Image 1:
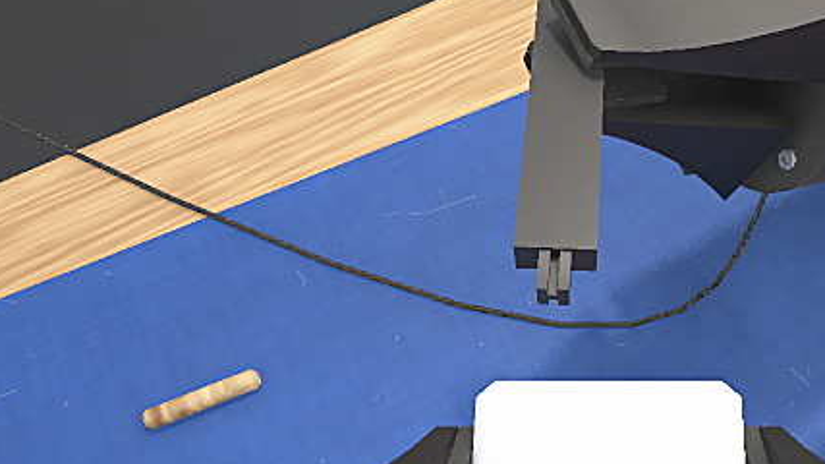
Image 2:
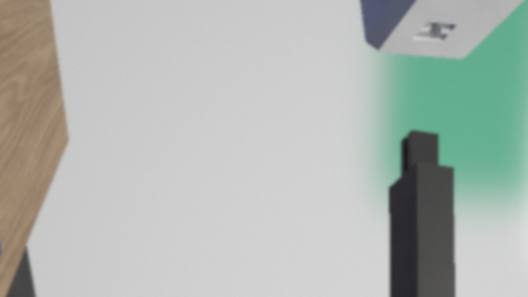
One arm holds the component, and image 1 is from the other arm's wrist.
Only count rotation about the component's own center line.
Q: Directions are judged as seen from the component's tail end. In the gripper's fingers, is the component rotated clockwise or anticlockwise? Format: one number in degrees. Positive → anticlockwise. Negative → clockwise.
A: -23

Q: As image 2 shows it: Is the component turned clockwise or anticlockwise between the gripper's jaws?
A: Clockwise

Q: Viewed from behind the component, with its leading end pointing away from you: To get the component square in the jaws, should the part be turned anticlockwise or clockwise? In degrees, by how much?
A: 23 deg anticlockwise

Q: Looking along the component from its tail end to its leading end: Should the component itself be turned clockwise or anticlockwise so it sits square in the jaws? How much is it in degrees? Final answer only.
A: 23 deg anticlockwise
